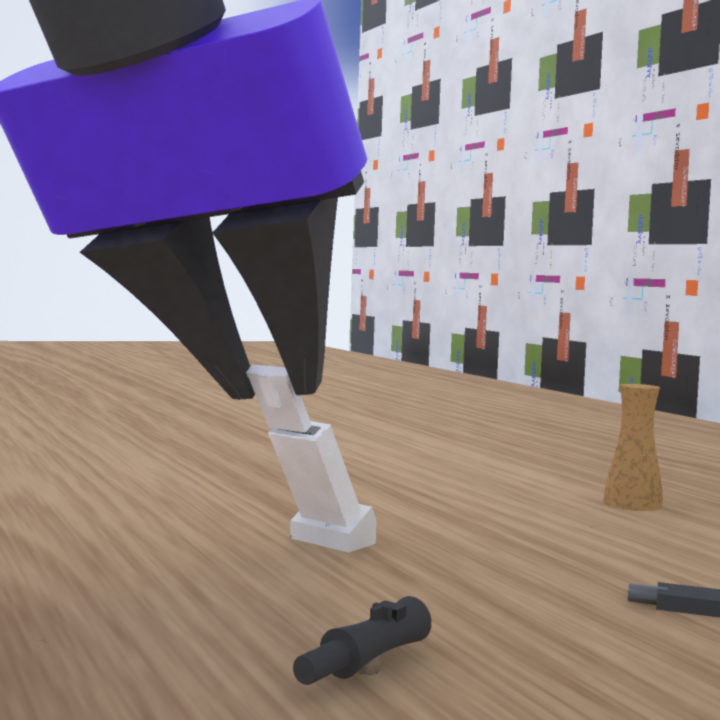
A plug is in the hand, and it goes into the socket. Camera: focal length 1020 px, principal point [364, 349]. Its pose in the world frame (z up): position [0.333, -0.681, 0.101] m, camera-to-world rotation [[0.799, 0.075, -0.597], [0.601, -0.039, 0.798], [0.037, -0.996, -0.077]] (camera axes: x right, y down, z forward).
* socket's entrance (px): [298, 428]
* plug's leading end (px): [290, 426]
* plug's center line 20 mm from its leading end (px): [272, 380]
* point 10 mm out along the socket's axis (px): [290, 405]
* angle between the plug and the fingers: 0 degrees
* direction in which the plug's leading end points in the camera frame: [0.27, 0.84, 0.47]
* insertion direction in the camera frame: [0.27, 0.84, 0.47]
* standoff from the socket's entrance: 0.12 cm
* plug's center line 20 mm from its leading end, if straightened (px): [272, 380]
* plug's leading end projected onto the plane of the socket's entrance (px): [291, 429]
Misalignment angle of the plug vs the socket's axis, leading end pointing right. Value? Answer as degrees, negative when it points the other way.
0
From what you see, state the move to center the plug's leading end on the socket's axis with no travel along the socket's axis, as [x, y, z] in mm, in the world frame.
[2.6, 1.1, 0.7]
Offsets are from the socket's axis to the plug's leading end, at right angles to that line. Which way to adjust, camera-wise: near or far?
Near.
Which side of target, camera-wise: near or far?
Far.
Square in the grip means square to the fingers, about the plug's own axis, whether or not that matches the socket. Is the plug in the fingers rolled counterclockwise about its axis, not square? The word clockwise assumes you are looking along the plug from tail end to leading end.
no
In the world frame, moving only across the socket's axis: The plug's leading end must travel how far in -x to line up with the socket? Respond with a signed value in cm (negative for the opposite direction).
-0.26
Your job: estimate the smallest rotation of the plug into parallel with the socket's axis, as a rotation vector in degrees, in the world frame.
[0, 0, 0]
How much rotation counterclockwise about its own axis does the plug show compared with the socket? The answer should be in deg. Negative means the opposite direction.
2
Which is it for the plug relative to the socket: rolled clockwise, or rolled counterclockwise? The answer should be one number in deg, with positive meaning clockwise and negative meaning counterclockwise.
-2
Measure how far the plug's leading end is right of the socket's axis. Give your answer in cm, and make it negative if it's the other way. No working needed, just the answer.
-0.27
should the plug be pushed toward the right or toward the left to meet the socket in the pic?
toward the right
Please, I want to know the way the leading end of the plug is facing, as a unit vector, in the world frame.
[0.00, 0.51, -0.86]
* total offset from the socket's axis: 0.29 cm
